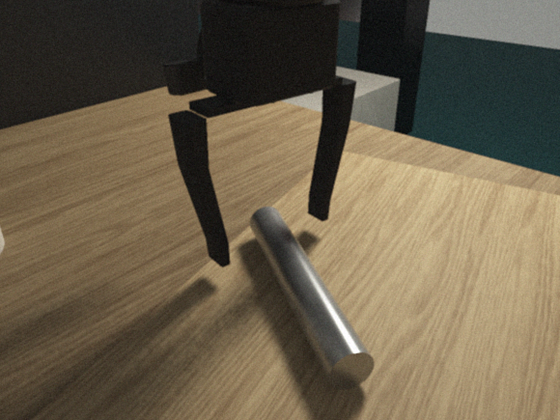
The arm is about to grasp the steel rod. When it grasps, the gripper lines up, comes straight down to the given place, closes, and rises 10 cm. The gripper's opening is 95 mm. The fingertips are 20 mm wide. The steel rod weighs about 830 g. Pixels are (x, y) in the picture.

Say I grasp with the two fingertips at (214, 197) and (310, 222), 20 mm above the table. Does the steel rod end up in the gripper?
No.
